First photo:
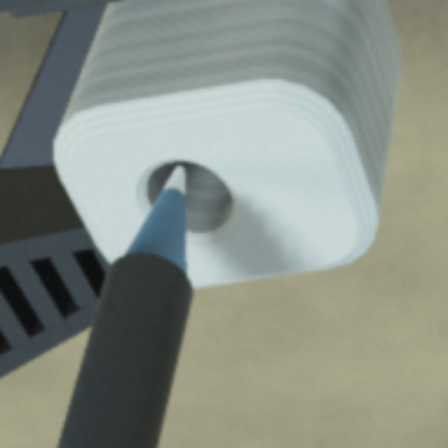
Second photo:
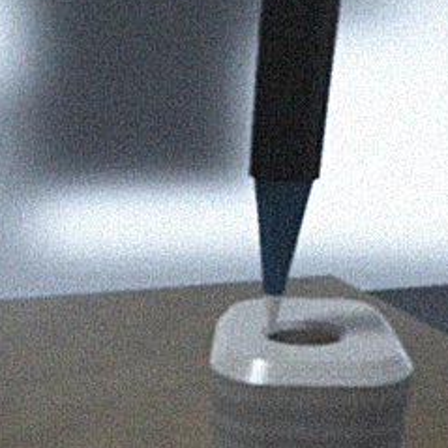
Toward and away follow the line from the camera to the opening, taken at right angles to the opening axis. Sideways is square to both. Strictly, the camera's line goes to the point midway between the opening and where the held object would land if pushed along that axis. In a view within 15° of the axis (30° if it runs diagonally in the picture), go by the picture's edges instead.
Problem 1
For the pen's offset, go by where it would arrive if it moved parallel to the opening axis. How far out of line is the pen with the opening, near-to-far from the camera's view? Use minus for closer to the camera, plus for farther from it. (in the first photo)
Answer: -3.8 mm
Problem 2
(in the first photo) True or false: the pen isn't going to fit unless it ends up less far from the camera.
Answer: False
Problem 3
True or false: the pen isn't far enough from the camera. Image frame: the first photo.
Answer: True
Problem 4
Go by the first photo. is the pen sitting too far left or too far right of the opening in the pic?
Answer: too far left
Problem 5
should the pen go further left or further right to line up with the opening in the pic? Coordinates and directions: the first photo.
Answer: further right
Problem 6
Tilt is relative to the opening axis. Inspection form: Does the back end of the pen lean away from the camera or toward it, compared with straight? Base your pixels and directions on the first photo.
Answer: The back end leans 2.4° away from the camera.
